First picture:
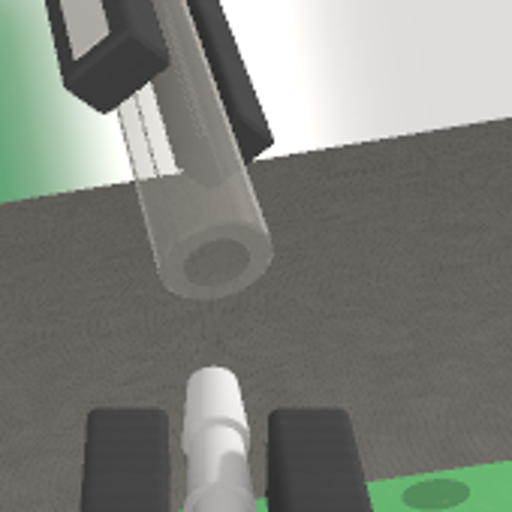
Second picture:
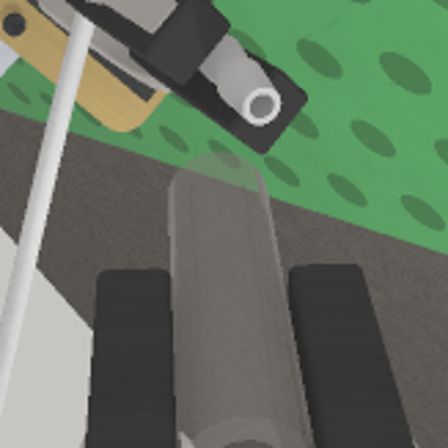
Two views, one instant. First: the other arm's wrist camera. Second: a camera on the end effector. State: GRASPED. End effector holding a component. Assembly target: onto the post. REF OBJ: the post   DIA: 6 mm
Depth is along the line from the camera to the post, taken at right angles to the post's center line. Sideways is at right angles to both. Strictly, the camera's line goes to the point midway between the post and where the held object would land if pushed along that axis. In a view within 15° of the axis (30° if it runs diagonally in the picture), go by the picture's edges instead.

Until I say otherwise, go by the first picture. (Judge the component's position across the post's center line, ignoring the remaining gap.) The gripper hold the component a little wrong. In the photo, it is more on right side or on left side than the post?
Right side
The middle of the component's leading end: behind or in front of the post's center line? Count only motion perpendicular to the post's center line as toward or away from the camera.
In front
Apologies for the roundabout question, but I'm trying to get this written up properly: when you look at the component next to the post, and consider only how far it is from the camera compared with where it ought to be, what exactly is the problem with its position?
It's too close to the camera
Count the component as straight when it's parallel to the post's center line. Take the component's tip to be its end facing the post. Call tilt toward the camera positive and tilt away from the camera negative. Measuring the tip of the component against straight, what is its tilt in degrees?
-13°
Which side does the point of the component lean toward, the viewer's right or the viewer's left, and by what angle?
The viewer's right, 10°
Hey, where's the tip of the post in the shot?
[212, 386]
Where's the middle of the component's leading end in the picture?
[217, 263]
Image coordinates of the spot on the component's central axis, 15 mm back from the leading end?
[182, 151]
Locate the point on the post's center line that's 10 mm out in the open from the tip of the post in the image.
[208, 315]
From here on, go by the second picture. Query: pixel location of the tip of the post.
[262, 106]
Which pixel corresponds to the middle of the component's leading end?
[217, 194]
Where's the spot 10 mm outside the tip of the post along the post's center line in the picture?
[296, 146]
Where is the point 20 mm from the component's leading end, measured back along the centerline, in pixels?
[229, 305]
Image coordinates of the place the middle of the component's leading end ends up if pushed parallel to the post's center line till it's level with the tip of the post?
[202, 172]
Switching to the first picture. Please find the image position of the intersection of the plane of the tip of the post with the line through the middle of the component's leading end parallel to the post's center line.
[219, 298]
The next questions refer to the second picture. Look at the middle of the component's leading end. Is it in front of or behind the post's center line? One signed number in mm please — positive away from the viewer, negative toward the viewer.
2.1
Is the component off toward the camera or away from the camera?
away from the camera
